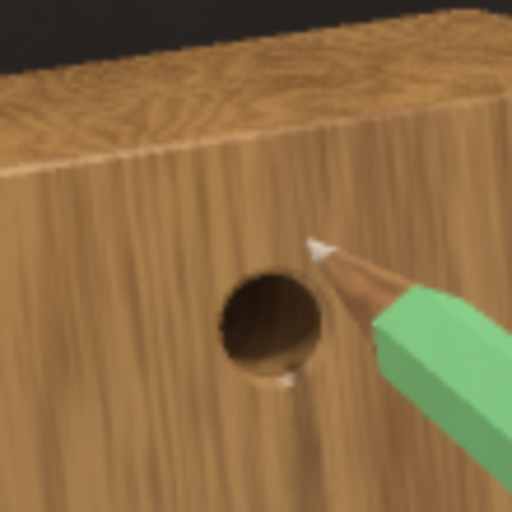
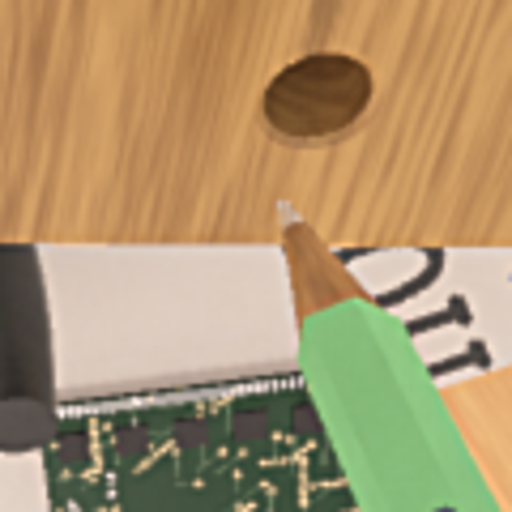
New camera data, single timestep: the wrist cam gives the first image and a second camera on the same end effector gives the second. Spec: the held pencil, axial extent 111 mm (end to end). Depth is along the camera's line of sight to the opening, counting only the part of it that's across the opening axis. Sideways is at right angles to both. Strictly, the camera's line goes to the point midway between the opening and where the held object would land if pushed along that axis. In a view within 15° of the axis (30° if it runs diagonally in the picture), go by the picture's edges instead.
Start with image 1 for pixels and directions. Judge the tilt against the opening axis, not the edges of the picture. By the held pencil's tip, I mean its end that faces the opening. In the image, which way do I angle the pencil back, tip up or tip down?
Tip down
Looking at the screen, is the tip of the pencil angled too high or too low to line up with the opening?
Too high
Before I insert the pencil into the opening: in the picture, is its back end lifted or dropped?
Dropped
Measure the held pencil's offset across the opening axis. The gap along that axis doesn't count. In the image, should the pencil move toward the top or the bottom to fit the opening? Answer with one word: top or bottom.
bottom
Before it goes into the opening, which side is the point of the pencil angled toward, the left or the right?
It's angled toward the left.
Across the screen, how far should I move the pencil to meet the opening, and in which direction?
1.6 mm to the left
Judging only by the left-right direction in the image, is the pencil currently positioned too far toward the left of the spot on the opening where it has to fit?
No
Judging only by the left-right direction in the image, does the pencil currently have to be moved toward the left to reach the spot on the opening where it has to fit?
Yes
